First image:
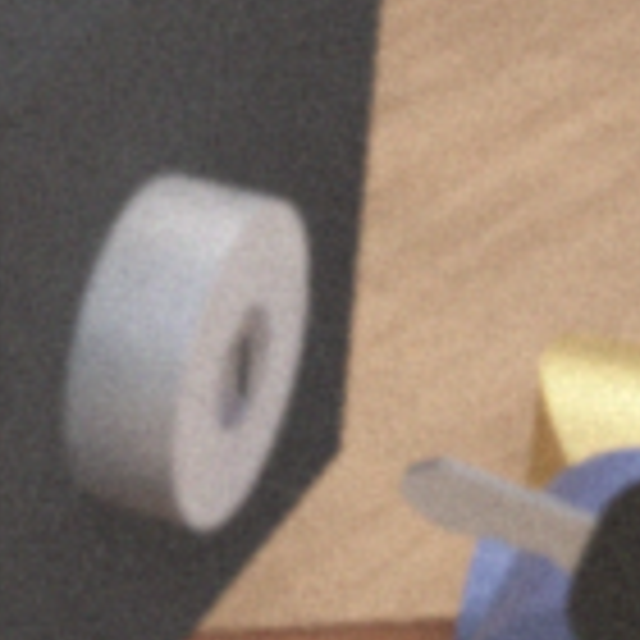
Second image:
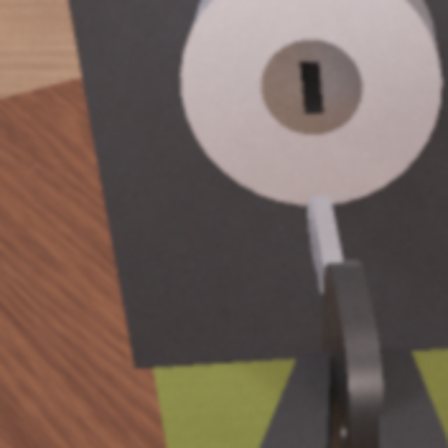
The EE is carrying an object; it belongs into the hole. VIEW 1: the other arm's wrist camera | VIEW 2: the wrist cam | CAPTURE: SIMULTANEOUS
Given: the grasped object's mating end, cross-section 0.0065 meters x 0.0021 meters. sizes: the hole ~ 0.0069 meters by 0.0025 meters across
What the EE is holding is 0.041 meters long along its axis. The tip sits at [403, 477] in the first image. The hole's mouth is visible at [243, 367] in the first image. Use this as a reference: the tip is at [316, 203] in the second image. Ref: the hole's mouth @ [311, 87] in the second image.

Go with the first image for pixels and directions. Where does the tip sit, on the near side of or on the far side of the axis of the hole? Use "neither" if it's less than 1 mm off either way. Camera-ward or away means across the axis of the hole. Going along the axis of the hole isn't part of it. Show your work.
The first image: tip at [403, 477], hole at [243, 367]
The second image: tip at [316, 203], hole at [311, 87]
Let g be the gap along the axis, d the offset away from the first image's camera, and s the offset downward in the first image
s ≈ 6.2 mm
In the first image it looks 17.6 mm out along the axis: 0.95 g + 0.32 d = 17.6
In the second image it looks 1.7 mm across the axis (right is positive): 0.93 d - 0.37 s = 1.7
Solving: g = 17.1 mm, d = 4.3 mm
Answer: far side
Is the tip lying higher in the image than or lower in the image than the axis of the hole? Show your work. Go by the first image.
Tip at [403, 477], hole at [243, 367]
Gap along the axis ≈ 17.2 mm
Pushed straight in, it lands at [240, 434]
Its miss has a component of 64.8 px toward the bottom of the picture
Scale that way ≈ 10.45 px/mm
Offset = 64.8 / 10.45 = 6.2 mm
Answer: lower
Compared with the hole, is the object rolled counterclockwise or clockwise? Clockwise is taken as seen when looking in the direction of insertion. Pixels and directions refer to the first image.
clockwise
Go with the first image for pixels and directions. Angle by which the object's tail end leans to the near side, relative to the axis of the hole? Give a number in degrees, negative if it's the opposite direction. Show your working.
If it were straight, the object would be seen about 75° from end-on
It's seen about 87° from end-on
Its tail end leans 87 - 75 = 12° to the far side, so its tip points to the near side
Answer: -12
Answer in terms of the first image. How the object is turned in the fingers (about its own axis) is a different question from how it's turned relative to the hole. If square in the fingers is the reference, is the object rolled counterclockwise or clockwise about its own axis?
clockwise
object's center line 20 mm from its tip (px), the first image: [596, 555]
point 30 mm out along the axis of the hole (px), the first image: [537, 444]
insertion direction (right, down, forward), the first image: [-0.90, -0.30, 0.31]
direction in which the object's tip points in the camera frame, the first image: [-0.92, -0.38, 0.08]
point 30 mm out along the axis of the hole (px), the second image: [303, 191]
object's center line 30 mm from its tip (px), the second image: [351, 386]
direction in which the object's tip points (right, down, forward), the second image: [-0.17, -0.66, 0.74]
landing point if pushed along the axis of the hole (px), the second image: [320, 144]
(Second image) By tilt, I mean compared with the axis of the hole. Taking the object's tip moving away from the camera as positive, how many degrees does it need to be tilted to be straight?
11°
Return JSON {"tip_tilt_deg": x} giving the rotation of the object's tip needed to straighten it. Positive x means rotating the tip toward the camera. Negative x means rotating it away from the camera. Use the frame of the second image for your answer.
{"tip_tilt_deg": -11}
